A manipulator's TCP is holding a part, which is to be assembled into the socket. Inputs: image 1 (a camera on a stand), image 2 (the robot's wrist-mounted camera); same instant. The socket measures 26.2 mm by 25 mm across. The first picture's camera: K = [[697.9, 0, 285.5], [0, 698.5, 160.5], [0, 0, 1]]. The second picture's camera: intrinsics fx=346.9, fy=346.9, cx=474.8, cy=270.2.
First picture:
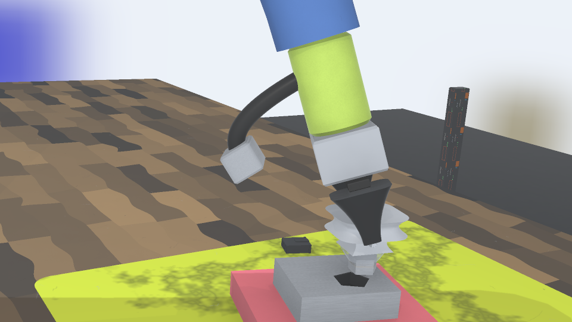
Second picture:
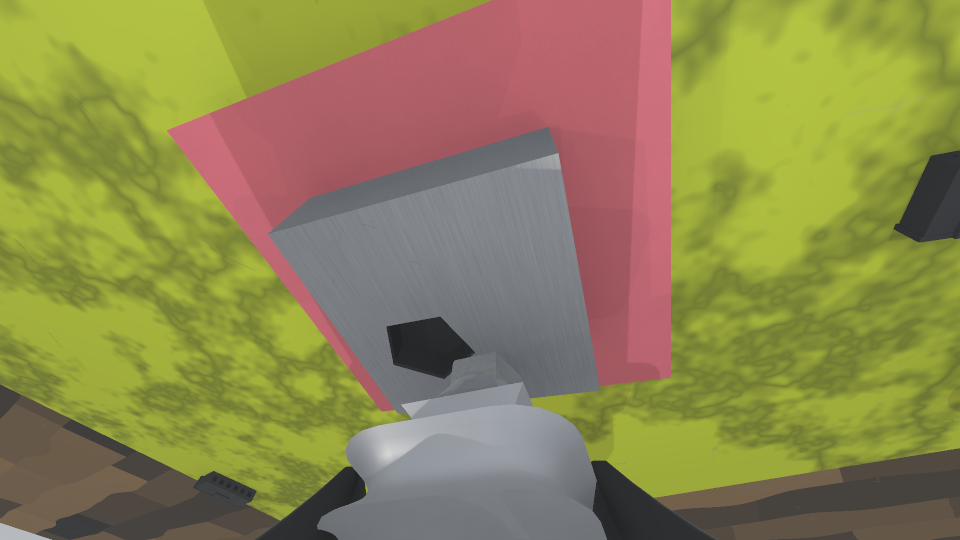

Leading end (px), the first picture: [362, 270]
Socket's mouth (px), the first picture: [351, 279]
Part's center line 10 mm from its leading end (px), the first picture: [363, 258]
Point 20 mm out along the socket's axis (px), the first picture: [354, 255]
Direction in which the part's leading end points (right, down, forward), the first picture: [-0.04, 0.97, 0.23]
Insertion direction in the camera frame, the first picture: [-0.07, 0.96, 0.26]
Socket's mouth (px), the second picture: [427, 349]
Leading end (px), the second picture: [484, 375]
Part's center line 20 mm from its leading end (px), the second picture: [482, 434]
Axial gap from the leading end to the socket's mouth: 0.6 mm
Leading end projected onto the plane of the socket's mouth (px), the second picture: [484, 373]
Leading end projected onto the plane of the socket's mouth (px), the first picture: [362, 271]
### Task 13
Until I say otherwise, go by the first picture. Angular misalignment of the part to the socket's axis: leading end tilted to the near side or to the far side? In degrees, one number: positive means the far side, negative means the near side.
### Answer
-1
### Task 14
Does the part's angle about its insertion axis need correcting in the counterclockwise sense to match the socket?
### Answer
No.
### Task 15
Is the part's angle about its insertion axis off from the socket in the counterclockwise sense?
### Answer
Yes.
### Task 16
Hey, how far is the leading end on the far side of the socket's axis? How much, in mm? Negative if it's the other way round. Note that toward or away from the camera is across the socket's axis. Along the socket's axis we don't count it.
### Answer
18.7
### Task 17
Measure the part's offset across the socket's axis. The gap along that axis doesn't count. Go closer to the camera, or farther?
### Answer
Closer.
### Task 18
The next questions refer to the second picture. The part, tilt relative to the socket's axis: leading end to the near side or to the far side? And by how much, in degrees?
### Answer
2° to the far side
